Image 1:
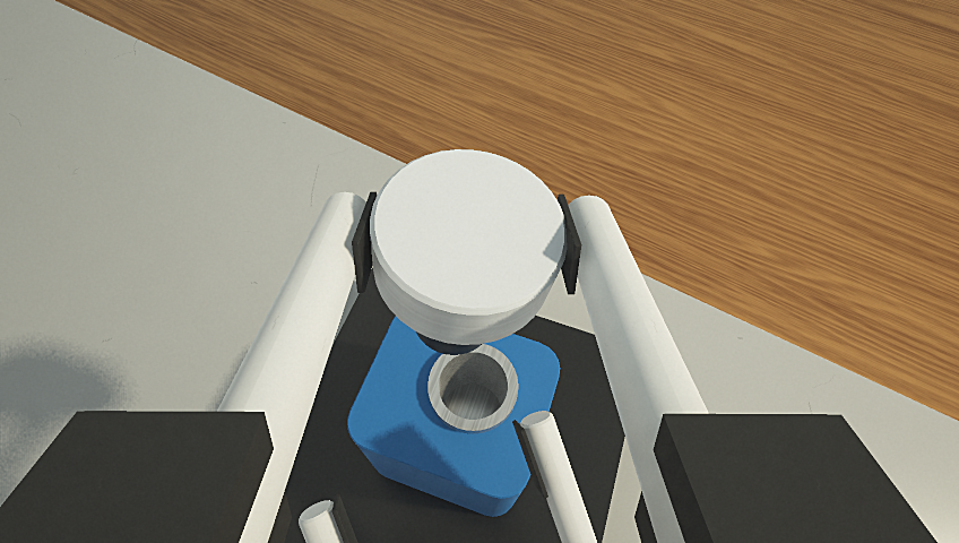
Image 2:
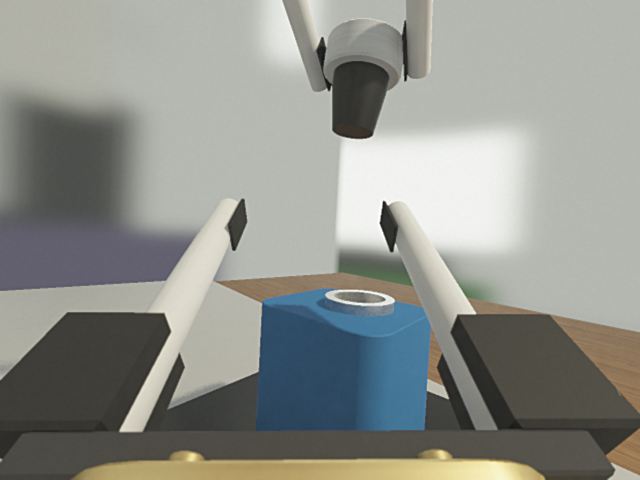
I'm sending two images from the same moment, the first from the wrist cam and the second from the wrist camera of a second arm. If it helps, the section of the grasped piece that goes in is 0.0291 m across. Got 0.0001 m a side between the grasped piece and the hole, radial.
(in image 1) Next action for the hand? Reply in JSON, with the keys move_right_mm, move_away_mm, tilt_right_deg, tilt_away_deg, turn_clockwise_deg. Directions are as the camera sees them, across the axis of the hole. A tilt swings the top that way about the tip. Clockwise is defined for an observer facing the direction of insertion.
{"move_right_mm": 6.9, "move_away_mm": 9.1, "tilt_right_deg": -6, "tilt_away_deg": -1, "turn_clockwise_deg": 0}
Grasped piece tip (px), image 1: (452, 317)
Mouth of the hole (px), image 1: (473, 384)
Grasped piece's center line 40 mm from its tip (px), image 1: (468, 237)
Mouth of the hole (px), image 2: (359, 296)
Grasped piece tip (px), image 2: (352, 132)
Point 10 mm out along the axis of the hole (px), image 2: (360, 279)
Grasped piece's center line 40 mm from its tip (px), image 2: (364, 56)
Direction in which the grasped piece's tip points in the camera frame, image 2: [-0.15, 0.99, 0.05]
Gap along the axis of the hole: 89 mm
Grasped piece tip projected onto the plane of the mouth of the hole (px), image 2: (343, 298)
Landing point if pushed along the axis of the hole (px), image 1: (456, 406)
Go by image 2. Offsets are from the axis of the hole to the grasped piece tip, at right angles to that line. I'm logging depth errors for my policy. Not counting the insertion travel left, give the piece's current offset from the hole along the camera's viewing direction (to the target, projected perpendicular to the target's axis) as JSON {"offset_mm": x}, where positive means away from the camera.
{"offset_mm": -7}
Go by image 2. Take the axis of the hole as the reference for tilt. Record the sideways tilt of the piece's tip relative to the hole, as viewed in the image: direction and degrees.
Left, 6°
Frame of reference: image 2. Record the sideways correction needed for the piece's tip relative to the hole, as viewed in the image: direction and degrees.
Right, 6°
